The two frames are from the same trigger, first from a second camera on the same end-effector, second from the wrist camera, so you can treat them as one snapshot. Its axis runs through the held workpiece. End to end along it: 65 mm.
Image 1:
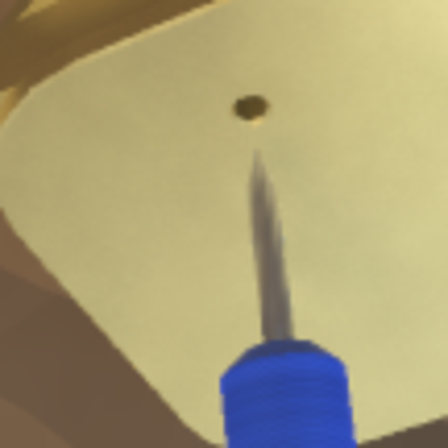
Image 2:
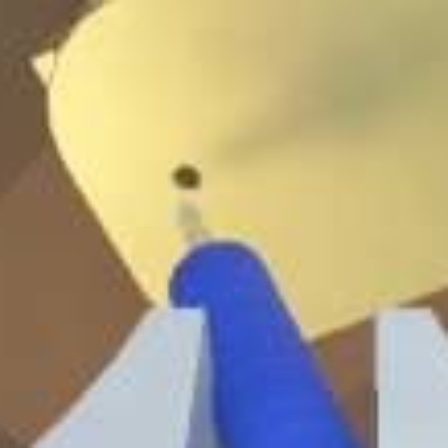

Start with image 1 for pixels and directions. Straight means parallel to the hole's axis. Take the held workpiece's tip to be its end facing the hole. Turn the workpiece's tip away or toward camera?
away

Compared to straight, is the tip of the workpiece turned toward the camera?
Yes

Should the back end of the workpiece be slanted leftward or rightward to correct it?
It should be slanted rightward.

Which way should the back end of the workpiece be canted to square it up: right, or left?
It should be canted right.
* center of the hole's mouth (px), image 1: (250, 111)
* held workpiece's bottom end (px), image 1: (256, 150)
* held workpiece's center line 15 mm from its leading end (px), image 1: (274, 301)
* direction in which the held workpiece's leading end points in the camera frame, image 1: [-0.09, -0.96, 0.26]
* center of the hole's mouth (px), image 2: (186, 180)
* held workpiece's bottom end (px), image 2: (181, 200)
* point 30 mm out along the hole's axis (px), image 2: (153, 304)
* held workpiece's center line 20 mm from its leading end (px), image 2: (215, 278)
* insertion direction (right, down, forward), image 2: [0.00, -0.50, 0.86]
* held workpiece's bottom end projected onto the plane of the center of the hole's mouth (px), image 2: (186, 180)
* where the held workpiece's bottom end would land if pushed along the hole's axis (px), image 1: (249, 111)

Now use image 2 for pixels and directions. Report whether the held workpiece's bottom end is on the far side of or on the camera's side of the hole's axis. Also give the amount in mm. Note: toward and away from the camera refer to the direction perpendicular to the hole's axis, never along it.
0 mm

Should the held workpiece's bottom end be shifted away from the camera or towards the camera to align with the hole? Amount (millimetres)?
0 mm
